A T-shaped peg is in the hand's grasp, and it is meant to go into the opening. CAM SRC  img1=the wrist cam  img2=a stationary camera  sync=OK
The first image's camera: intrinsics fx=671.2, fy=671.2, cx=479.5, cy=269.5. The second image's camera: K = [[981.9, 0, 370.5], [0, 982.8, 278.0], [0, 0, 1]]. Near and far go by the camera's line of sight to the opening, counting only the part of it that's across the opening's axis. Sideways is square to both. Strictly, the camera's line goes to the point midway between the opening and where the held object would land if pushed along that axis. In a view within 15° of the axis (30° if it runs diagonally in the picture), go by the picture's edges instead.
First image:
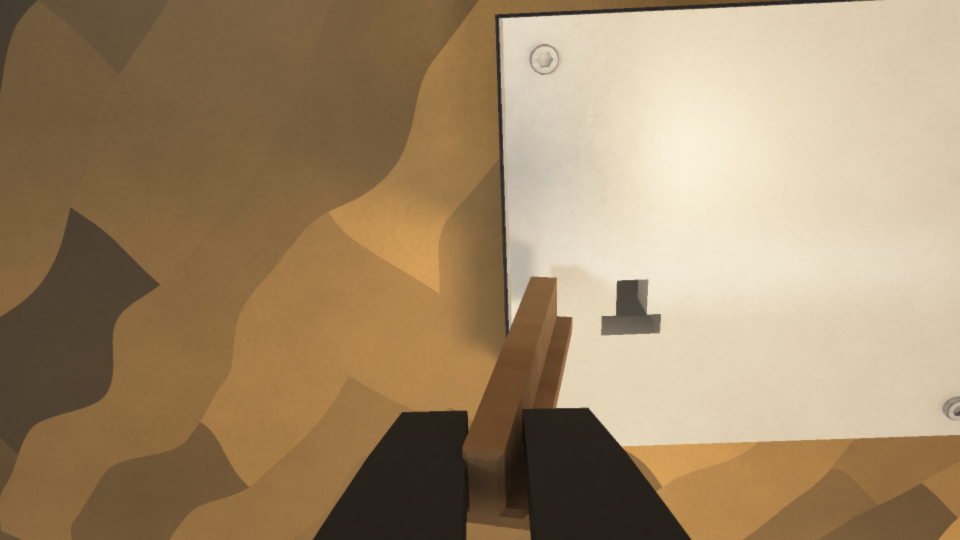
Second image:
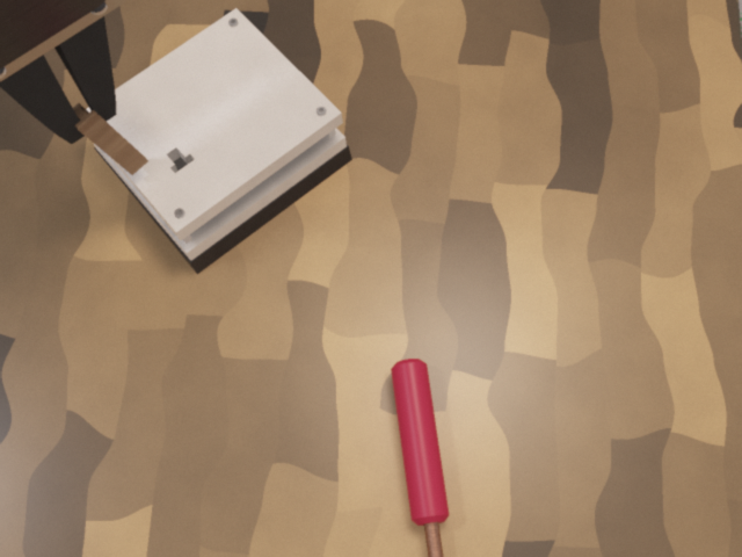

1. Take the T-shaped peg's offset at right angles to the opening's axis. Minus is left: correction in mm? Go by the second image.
14.9 mm
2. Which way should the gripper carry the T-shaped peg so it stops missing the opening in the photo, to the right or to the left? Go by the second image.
It should carry it to the right.
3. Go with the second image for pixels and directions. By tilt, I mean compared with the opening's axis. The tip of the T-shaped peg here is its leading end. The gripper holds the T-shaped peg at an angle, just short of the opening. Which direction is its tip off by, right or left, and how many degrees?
Right, 12 degrees
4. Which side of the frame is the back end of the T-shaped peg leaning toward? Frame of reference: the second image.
Left
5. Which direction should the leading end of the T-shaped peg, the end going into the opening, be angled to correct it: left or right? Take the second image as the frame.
left
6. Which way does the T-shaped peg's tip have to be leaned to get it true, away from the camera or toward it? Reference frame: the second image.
Toward
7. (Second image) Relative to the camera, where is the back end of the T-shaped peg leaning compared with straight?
Toward the camera
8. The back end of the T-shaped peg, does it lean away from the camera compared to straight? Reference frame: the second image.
No
